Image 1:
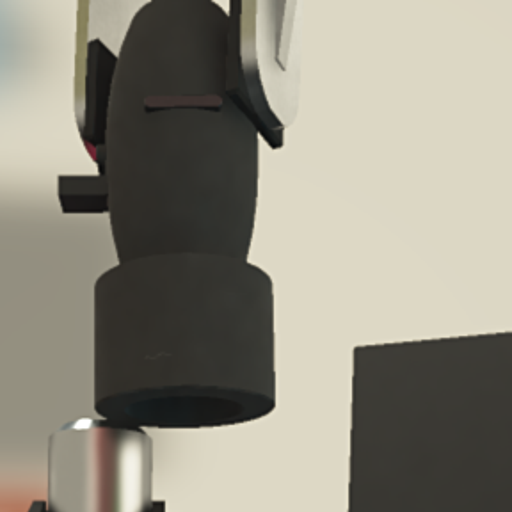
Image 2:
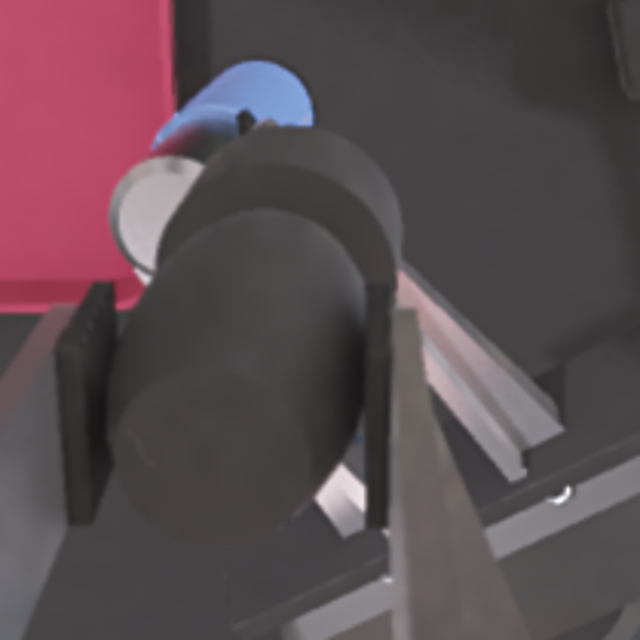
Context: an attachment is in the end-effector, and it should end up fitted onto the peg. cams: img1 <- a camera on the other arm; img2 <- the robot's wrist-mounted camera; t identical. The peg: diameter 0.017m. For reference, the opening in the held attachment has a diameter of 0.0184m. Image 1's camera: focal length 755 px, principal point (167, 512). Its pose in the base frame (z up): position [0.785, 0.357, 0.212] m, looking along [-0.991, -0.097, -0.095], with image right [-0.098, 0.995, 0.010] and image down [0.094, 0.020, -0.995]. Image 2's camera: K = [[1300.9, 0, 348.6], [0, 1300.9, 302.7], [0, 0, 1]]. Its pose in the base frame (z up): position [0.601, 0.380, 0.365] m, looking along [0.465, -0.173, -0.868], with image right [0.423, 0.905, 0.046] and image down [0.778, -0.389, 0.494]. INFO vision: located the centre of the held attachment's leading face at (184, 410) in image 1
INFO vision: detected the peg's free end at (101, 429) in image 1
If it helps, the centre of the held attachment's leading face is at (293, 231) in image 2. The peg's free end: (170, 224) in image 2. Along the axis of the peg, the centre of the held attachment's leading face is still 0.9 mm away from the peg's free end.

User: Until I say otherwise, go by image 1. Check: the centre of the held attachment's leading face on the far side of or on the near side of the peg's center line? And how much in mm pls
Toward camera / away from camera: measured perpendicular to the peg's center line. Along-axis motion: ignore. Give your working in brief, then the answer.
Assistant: Image 1: leading end at (184, 410), peg at (101, 429)
Image 2: leading end at (293, 231), peg at (170, 224)
Let g be the gap along the axis, d the offset away from image 1's camera, and s the offset to the right in image 1
s ≈ 13.3 mm
In image 1 it looks 3.2 mm out along the axis: 0.97 g - 0.24 d + 0.01 s = 3.2
In image 2 it looks 12.5 mm across the axis (right is positive): -0.95 d + 0.31 s = 12.5
Solving: g = 1.0 mm, d = -8.8 mm
Final answer: near side, 8.8 mm
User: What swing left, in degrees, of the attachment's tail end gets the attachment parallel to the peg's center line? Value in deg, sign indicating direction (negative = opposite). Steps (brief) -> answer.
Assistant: Leading end at (184, 410)
50 mm back along its center line: (181, 103)
If it were straight, that would be at (183, 112)
The difference has a component of 3.2 px left
At about 6.18 px/mm, that's 3.2 / 6.18 = 0.5 mm
Its tail end leans asin(0.5 / 50) = 1° that way, so its leading end points right
Final answer: -1
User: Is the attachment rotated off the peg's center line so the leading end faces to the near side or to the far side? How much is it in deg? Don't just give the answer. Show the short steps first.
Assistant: Leading end at (184, 410)
50 mm back along its center line: (181, 103)
If it were straight, that would be at (183, 112)
The difference has a component of 8.5 px to the near side
At about 4.12 px/mm, that's 8.5 / 4.12 = 2.1 mm
Its tail end leans asin(2.1 / 50) = 2° that way, so its leading end points to the far side
Final answer: far side, 2°
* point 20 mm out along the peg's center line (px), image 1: (102, 313)
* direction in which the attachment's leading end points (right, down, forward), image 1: [0.01, 1.00, -0.09]
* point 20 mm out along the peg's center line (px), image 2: (133, 270)
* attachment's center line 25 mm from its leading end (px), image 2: (268, 301)
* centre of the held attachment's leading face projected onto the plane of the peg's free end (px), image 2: (293, 229)
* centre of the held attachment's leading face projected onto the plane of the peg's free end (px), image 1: (184, 416)
